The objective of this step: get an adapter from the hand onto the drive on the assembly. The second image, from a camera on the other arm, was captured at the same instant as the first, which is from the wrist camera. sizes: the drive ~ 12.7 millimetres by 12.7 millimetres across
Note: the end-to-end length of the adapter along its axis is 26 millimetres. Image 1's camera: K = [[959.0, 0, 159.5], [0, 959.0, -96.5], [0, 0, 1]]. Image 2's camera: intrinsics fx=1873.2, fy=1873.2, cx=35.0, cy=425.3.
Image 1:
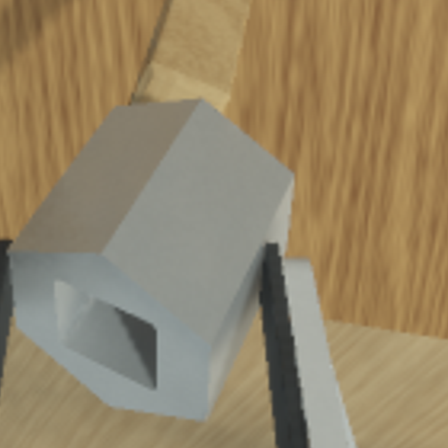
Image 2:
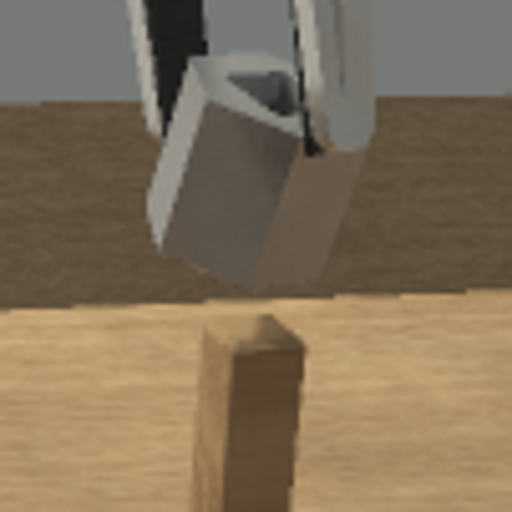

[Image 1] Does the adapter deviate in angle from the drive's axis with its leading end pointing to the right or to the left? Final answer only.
Right
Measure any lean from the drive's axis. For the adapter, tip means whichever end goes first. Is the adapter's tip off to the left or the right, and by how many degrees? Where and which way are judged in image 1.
The right, 14°
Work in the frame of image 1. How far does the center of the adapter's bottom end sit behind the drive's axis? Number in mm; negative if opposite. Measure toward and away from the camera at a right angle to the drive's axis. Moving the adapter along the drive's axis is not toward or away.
-2
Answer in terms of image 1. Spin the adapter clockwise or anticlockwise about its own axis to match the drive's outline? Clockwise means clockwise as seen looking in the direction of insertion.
Clockwise
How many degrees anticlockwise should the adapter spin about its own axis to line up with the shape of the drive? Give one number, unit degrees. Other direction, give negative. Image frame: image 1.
-19
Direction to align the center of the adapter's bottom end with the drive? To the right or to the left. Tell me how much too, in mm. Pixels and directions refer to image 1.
6 mm left
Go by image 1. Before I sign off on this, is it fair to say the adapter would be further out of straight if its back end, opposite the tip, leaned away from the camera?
Yes
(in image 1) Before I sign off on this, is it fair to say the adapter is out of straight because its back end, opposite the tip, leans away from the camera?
Yes
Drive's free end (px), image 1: (174, 112)
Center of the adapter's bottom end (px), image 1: (200, 176)
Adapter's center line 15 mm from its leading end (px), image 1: (149, 263)
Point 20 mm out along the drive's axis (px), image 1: (143, 217)
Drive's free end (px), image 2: (254, 328)
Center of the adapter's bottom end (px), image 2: (230, 243)
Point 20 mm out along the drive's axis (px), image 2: (265, 203)
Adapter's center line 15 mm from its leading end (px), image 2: (259, 157)
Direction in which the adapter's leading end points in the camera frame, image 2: [-0.23, 0.81, 0.54]
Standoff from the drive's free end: 12 mm
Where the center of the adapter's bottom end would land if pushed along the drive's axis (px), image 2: (224, 317)
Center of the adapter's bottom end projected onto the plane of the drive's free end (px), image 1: (214, 114)
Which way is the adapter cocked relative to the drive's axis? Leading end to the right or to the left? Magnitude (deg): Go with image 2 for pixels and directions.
13 degrees left
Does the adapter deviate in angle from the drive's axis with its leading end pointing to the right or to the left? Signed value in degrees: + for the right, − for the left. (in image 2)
-13
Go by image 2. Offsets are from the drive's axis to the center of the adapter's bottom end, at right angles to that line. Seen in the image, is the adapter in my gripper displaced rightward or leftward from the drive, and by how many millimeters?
Leftward, 5 mm
